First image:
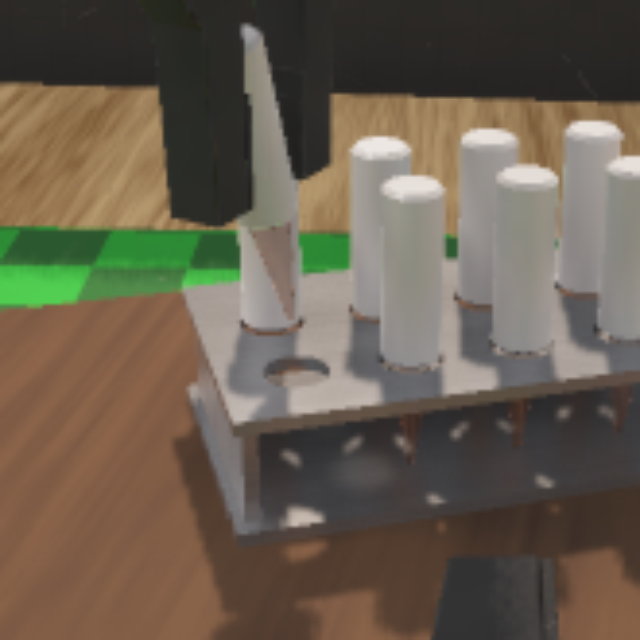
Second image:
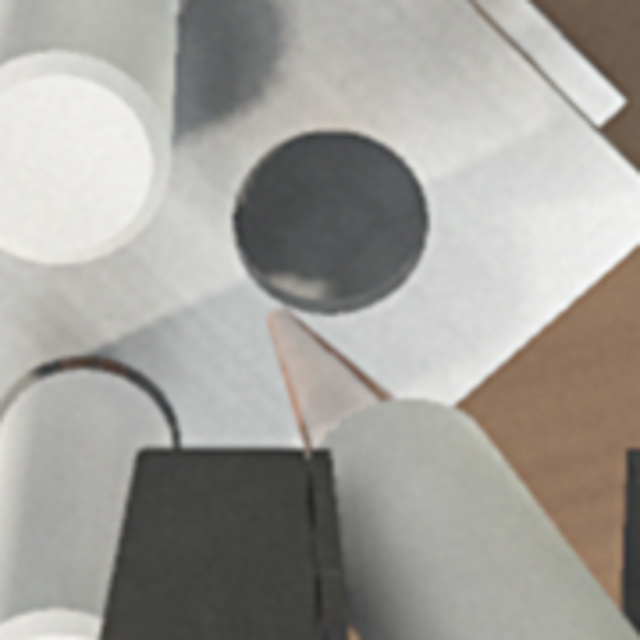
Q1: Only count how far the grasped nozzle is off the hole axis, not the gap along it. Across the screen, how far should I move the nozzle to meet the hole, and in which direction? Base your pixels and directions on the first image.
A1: 0.7 mm to the right
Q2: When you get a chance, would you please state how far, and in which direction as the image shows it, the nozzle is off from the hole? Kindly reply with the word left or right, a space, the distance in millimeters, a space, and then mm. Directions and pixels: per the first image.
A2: left 0.7 mm
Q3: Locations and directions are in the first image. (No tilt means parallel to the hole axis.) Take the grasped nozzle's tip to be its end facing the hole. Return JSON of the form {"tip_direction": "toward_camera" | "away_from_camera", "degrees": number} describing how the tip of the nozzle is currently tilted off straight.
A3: {"tip_direction": "away_from_camera", "degrees": 11}
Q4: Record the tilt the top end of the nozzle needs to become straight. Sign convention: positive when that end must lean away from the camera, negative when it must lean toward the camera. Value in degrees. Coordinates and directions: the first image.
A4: 11°
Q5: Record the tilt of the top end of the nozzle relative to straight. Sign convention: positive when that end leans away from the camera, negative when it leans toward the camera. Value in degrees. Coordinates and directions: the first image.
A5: -11°
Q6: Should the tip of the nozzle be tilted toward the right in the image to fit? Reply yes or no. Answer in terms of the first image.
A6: no
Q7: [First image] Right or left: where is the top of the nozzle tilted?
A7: left
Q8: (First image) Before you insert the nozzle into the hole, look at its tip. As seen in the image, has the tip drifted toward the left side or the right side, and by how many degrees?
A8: The right side, 9 degrees
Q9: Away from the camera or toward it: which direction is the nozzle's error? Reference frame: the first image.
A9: Away from the camera.
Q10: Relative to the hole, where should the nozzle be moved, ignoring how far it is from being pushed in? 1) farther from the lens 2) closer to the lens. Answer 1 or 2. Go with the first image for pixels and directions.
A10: 2
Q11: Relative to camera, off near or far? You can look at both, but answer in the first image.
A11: Far
